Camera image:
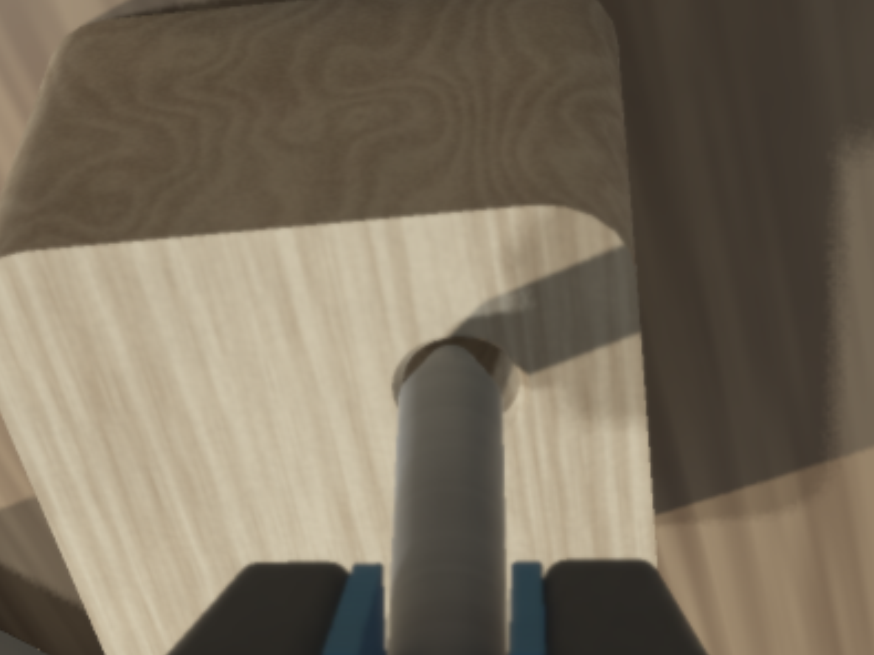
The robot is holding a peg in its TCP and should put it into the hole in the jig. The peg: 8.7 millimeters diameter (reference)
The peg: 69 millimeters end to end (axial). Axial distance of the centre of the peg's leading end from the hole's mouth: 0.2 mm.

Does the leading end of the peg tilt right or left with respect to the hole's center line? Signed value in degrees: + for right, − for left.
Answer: -1

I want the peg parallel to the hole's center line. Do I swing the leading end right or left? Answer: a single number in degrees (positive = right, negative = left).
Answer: 1

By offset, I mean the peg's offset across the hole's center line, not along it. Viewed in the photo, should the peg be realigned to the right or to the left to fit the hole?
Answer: Right

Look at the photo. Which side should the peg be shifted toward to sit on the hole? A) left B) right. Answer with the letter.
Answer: B

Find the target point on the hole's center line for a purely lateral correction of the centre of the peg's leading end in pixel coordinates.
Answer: (461,390)

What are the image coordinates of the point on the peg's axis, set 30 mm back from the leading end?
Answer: (448,625)

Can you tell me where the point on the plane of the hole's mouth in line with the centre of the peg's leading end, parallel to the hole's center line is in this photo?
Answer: (451,361)

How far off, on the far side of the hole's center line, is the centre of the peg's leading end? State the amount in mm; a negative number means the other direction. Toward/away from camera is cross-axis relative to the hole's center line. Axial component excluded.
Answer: -3

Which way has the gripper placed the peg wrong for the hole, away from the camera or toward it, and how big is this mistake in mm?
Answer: Toward the camera, 3 mm.

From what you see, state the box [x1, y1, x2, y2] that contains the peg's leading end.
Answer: [428, 345, 473, 380]

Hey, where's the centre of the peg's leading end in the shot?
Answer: (451,362)

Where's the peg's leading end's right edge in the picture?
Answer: (473,363)
